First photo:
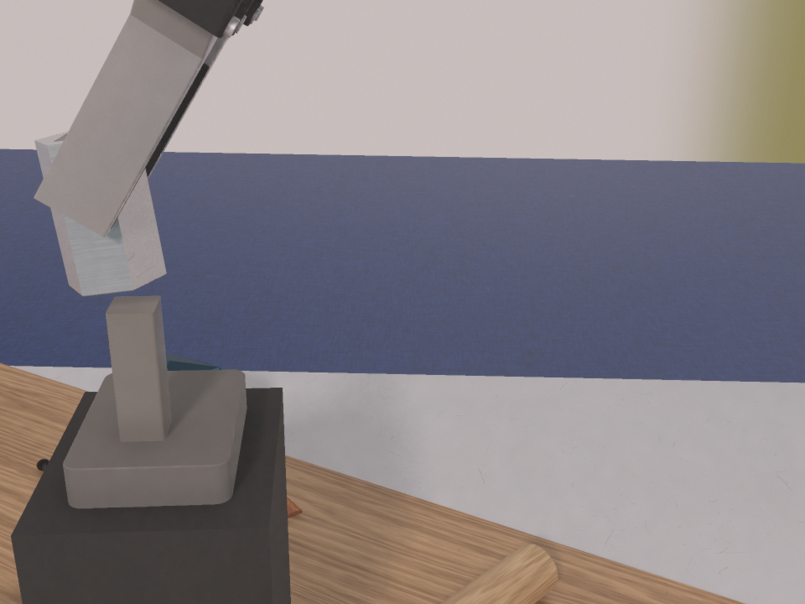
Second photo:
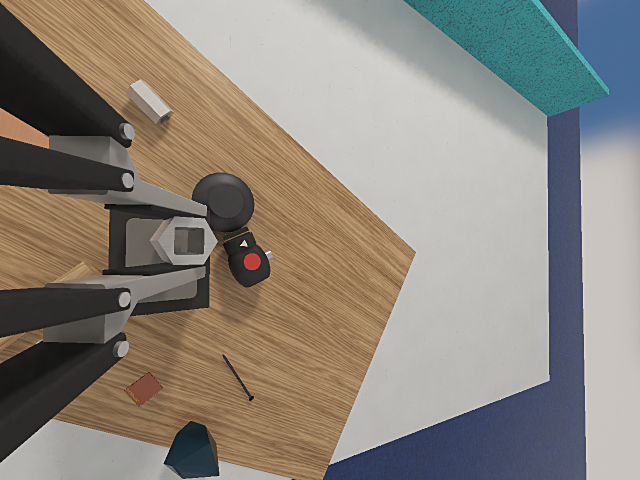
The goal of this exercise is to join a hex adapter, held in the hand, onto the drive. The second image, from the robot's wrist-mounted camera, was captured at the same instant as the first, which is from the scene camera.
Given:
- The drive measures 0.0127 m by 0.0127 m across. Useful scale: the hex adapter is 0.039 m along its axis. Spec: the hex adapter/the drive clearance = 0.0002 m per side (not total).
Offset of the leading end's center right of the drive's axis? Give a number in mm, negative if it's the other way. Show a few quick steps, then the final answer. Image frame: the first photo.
Leading end at (118, 280), drive at (133, 304)
Gap along the axis ≈ 8.1 mm
Pushed straight on, it lands at (121, 308)
Its miss has a component of 13.0 px left
Scale that way ≈ 3.85 px/mm
Offset = 13.0 / 3.85 = 3.4 mm
So: -3.4
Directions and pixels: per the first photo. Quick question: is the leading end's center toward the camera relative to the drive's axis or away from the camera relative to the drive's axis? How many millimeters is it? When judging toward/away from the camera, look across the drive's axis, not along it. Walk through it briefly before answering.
Leading end at (118, 280), drive at (133, 304)
Gap along the axis ≈ 8.1 mm
Pushed straight on, it lands at (121, 308)
Its miss has a component of 2.6 px toward the camera
Scale that way ≈ 1.36 px/mm
Offset = 2.6 / 1.36 = 1.9 mm
So: Toward, 1.9 mm
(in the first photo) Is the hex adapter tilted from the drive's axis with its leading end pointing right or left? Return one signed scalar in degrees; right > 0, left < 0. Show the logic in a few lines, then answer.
Leading end at (118, 280)
10 mm back along its center line: (110, 244)
If it were straight, that would be at (114, 244)
The difference has a component of 4.1 px left
At about 3.98 px/mm, that's 4.1 / 3.98 = 1.0 mm
Its rear end leans asin(1.0 / 10) = 6° that way, so its leading end points right
So: 6
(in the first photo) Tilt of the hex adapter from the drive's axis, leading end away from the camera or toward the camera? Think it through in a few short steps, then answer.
Leading end at (118, 280)
10 mm back along its center line: (110, 244)
If it were straight, that would be at (114, 244)
The difference has a component of 0.8 px away from the camera
At about 1.17 px/mm, that's 0.8 / 1.17 = 0.7 mm
Its rear end leans asin(0.7 / 10) = 4° that way, so its leading end points toward the camera
So: Toward
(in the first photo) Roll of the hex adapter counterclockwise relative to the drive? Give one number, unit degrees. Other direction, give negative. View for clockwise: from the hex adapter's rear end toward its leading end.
-1
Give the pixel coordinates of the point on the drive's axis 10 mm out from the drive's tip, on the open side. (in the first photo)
(130, 270)
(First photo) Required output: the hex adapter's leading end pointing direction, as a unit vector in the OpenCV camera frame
[0.11, 0.94, 0.34]
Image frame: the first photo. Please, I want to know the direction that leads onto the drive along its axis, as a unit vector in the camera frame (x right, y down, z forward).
[-0.01, 0.93, 0.37]
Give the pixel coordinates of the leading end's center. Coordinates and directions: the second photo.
(175, 240)
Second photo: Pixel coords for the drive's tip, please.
(169, 245)
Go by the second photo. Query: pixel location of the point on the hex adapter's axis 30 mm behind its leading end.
(185, 241)
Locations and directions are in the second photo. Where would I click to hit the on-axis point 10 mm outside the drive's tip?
(169, 245)
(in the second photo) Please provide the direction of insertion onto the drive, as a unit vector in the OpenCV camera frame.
[-0.51, 0.04, 0.86]
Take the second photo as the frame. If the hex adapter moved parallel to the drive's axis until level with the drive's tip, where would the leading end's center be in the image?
(174, 241)
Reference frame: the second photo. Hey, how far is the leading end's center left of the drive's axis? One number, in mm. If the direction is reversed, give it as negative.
-2.8
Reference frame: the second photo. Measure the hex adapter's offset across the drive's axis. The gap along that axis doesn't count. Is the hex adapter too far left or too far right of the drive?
right
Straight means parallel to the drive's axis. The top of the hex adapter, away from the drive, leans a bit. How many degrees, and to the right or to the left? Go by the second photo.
7° to the right
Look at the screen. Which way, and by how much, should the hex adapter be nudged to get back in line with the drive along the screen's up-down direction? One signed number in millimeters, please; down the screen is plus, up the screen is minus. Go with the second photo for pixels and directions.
+2.7 mm
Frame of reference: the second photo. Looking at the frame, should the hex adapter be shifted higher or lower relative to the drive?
Lower
